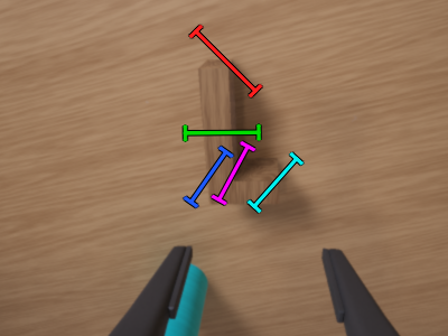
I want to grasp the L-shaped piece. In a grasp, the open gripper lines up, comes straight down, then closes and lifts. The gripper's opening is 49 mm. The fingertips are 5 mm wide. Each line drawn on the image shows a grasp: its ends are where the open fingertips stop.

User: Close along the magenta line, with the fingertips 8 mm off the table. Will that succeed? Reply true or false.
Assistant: true
